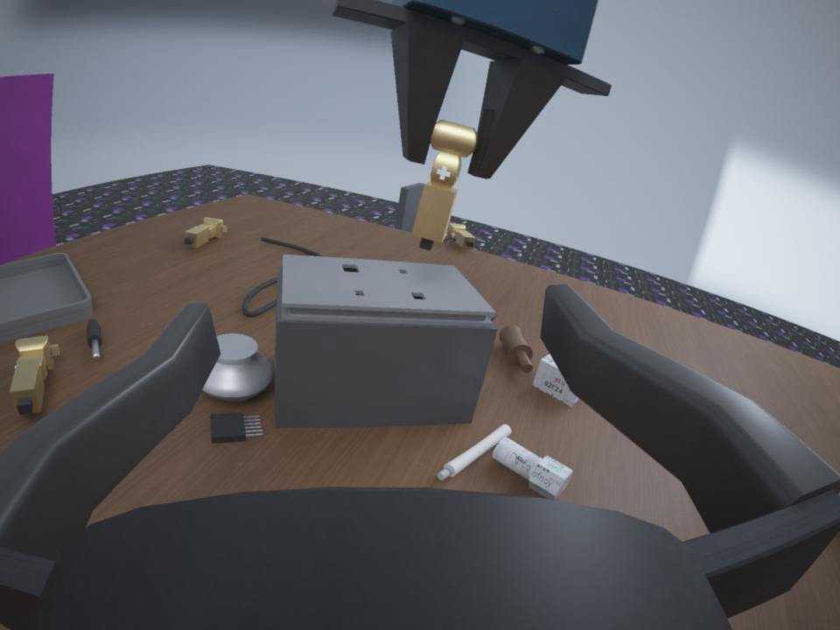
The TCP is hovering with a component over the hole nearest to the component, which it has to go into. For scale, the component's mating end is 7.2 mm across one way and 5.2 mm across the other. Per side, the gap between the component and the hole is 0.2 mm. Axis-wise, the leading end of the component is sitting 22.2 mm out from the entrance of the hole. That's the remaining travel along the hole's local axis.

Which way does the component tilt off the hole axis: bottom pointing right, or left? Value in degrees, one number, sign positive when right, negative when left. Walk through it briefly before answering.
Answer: Bottom at [425, 247]
50 mm back along its center line: [455, 135]
If it were straight, that would be at [447, 133]
The difference has a component of 9.0 px right
At about 2.45 px/mm, that's 9.0 / 2.45 = 3.7 mm
Its top leans asin(3.7 / 50) = 4° that way, so its bottom points left
So: -4

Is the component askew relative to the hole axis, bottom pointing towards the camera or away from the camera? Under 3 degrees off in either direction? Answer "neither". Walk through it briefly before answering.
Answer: If it were straight, the component would be seen about 74° from end-on
It's seen about 75° from end-on
Its top leans 75 - 74 = 1° away from the camera, so its bottom points towards the camera
So: neither
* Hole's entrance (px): [418, 295]
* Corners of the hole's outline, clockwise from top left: [410, 292], [422, 292], [426, 299], [414, 299]
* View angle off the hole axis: 68 degrees
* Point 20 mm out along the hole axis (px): [426, 253]
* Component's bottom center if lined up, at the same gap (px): [427, 248]
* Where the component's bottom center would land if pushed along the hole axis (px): [417, 294]
